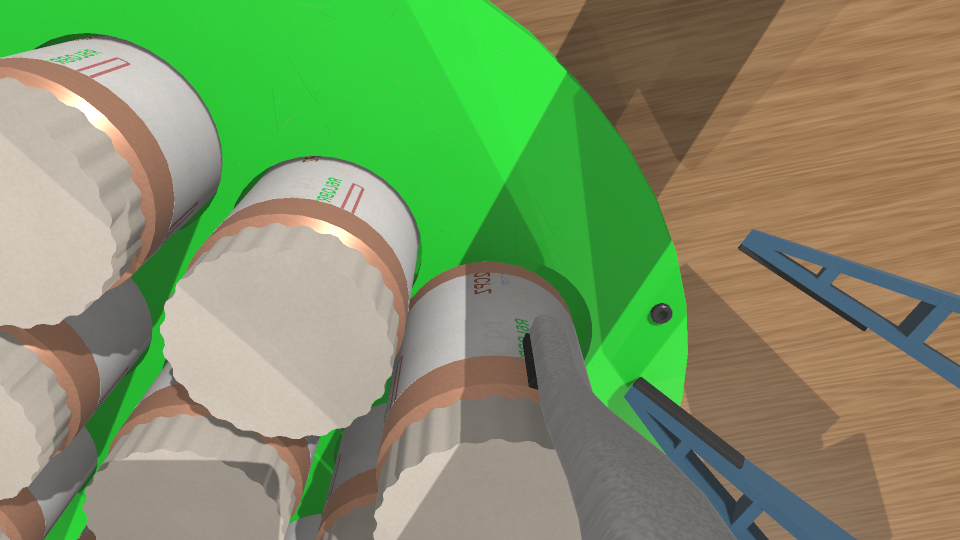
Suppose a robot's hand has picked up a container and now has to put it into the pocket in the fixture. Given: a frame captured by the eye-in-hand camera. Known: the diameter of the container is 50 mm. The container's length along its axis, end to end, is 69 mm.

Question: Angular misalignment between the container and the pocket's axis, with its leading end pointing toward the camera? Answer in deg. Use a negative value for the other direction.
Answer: 0

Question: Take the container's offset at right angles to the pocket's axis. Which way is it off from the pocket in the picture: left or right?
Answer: Left

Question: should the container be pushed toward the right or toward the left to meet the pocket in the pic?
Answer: toward the right

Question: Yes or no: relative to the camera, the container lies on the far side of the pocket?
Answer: No

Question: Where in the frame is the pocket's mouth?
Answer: (504, 337)

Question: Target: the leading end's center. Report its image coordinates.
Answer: (486, 335)

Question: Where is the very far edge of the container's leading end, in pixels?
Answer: (491, 397)

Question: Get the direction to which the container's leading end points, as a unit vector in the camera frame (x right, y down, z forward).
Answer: [-0.02, -0.46, 0.89]

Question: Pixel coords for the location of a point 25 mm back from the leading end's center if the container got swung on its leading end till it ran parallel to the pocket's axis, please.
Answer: (489, 389)

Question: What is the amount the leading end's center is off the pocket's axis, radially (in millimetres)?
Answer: 6.9 mm
